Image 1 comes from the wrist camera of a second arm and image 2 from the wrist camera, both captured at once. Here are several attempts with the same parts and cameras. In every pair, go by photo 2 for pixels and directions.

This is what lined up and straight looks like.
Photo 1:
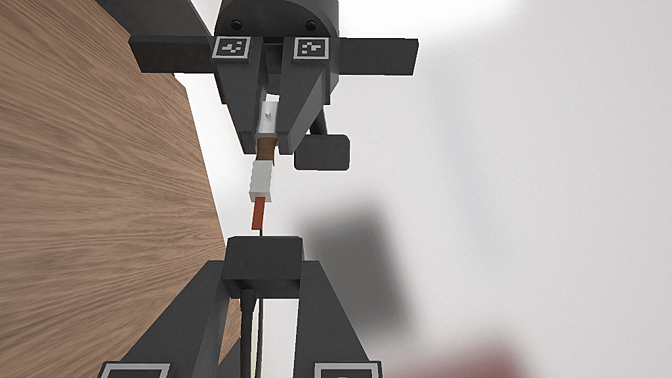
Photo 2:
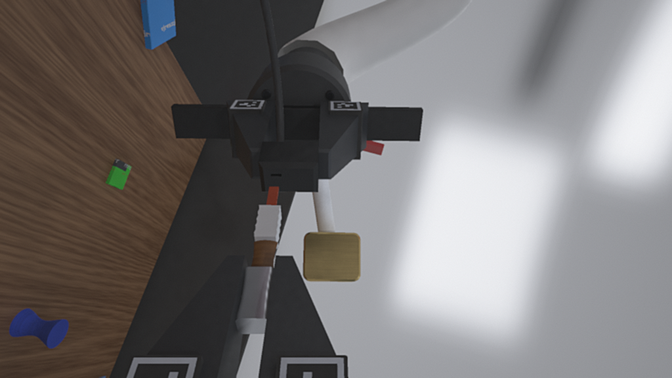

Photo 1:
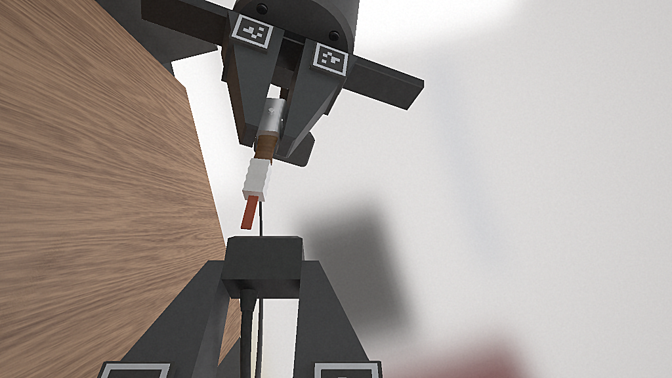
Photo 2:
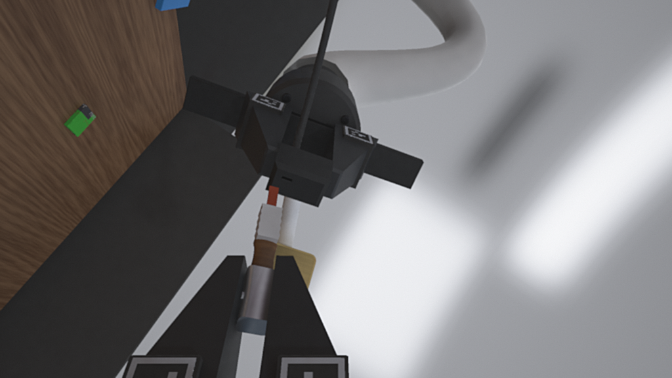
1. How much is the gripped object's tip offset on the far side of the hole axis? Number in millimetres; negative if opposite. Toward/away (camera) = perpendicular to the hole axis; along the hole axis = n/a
-0.1
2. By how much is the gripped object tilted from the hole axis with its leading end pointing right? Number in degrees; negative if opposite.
-6
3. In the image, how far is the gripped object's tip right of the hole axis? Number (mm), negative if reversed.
-3.9
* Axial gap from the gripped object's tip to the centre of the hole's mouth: 7.6 mm
